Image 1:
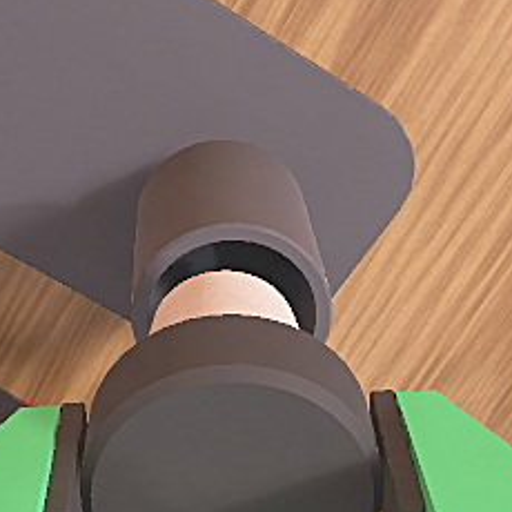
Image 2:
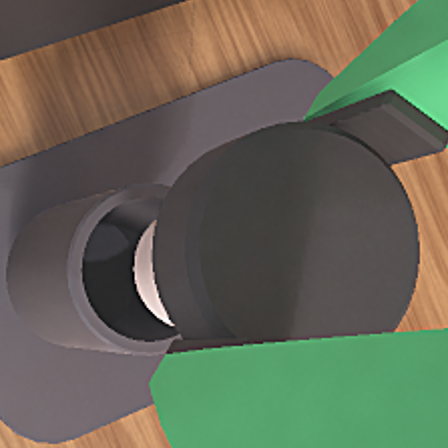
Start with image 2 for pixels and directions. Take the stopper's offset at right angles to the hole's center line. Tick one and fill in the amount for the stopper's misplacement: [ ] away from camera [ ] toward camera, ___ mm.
Away from camera, 2.2 mm
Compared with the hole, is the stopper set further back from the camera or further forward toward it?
Further back
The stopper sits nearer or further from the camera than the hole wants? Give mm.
Further, 2.2 mm.
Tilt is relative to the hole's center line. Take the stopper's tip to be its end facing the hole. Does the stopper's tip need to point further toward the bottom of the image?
No
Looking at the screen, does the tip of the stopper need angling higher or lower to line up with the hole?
Higher
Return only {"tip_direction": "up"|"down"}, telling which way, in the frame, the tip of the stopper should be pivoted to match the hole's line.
{"tip_direction": "up"}
